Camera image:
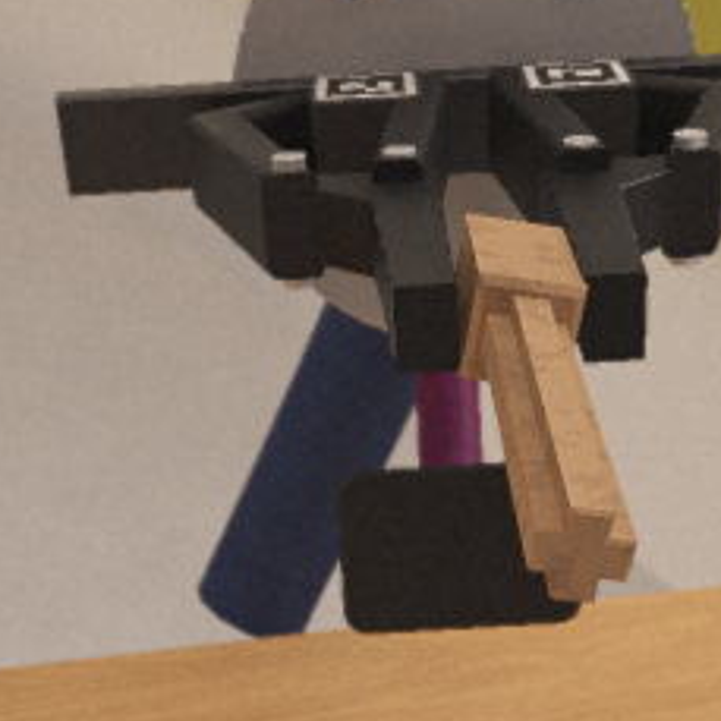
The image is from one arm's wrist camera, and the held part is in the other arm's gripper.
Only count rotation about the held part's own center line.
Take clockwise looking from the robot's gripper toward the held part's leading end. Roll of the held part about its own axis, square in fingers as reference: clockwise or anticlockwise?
Anticlockwise
